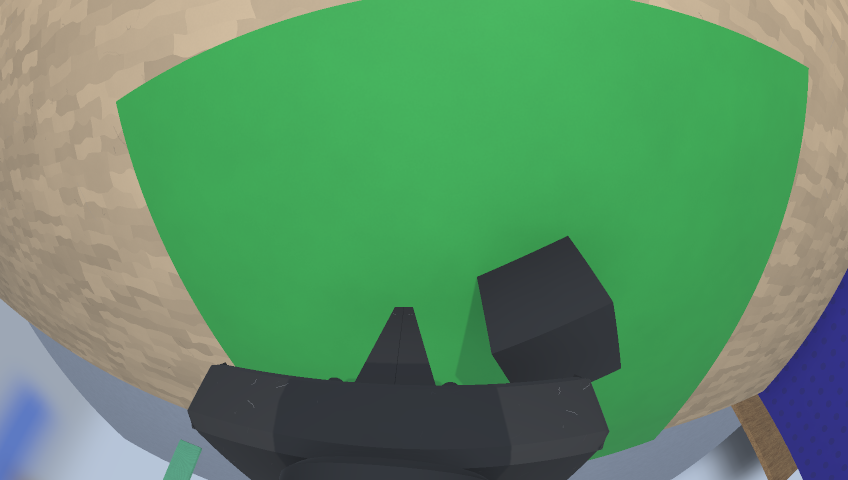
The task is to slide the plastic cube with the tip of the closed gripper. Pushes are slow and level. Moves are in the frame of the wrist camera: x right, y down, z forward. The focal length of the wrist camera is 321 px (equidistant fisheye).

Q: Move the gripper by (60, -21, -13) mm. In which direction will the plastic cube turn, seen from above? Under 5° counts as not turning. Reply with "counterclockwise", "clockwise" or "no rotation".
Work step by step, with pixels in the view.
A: The push goes from (404, 316) to (546, 271).
In the view, it goes mostly right.
The center of mass is at (550, 323). Projected to the push's height, it's at (542, 304).
The push's line passes above the center of mass.
Pushing right, above the center of mass, turns it clockwise.
Answer: clockwise

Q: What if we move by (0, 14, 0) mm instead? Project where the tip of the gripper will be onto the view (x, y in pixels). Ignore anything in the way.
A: (404, 346)

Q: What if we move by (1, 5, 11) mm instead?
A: (407, 321)

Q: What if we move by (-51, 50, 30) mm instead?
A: (322, 381)
